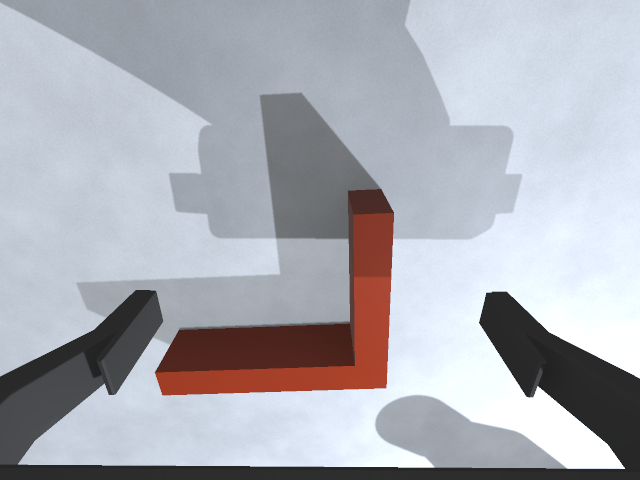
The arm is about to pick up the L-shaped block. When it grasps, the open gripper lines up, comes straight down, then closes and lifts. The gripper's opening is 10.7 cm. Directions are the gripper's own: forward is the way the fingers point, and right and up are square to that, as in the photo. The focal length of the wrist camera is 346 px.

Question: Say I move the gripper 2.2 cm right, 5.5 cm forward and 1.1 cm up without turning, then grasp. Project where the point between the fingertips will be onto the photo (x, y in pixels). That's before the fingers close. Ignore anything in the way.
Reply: (368, 216)

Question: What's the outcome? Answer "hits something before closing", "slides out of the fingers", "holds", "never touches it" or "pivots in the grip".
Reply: holds

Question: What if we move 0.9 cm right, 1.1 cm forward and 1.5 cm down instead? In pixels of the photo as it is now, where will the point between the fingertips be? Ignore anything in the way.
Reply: (345, 322)

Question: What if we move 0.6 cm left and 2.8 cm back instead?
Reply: (297, 369)

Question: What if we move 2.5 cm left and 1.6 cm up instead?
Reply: (240, 264)
